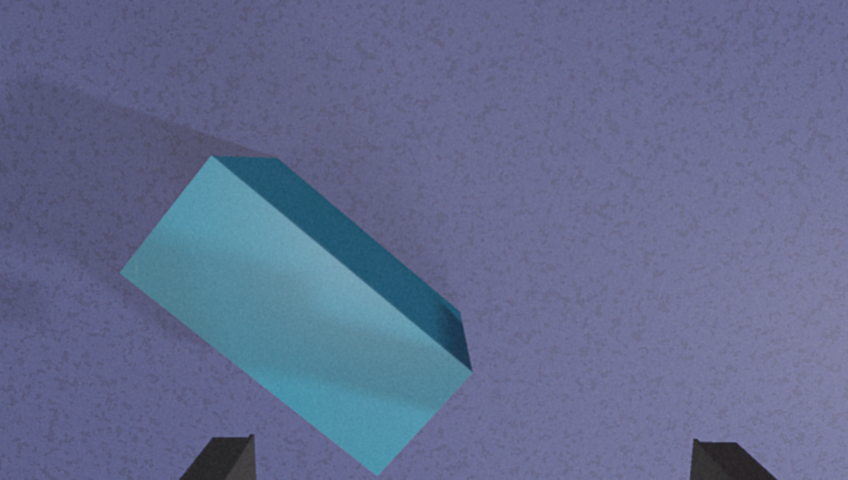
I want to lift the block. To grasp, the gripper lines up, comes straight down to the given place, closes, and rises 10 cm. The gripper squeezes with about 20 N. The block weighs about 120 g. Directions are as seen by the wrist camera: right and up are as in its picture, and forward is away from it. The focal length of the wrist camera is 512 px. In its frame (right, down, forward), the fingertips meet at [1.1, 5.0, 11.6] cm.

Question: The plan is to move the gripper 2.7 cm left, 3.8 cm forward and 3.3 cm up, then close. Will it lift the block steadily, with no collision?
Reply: Yes

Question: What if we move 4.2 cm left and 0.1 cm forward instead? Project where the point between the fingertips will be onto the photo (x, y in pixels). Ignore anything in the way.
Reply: [286, 459]

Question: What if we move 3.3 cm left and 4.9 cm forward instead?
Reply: [355, 395]
